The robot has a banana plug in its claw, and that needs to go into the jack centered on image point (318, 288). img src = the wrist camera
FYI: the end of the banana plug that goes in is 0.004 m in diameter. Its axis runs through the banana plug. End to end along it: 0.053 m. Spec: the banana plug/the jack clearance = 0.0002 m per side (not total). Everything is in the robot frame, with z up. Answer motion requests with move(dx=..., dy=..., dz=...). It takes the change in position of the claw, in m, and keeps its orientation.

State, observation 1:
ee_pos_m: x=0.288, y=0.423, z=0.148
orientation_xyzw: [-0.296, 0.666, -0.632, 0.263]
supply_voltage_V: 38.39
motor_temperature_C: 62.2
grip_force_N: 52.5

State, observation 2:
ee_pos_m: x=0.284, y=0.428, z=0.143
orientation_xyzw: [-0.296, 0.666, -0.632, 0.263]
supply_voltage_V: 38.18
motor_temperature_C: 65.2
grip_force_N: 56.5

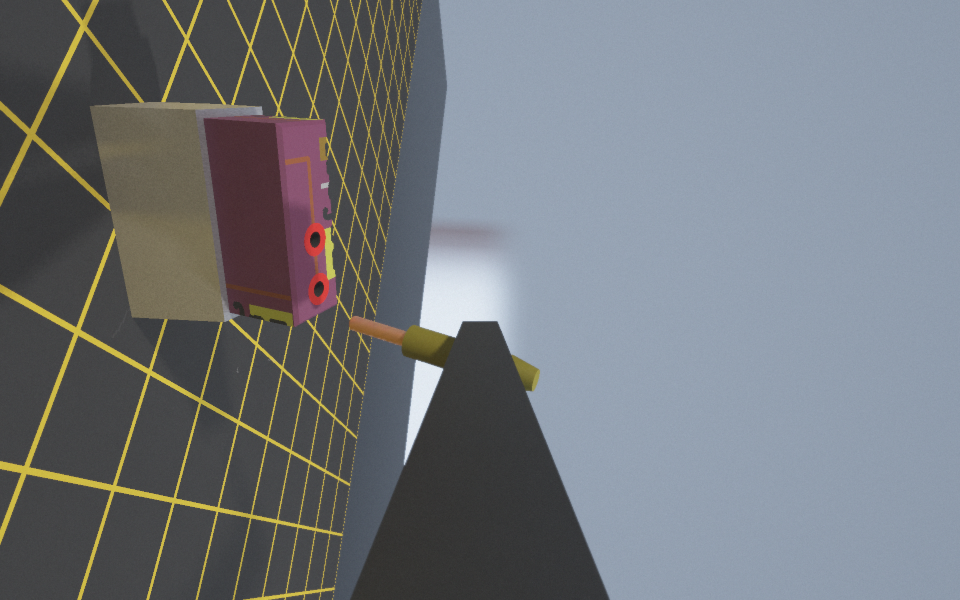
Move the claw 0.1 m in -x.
move(dx=-0.100, dy=0.000, dz=0.000)
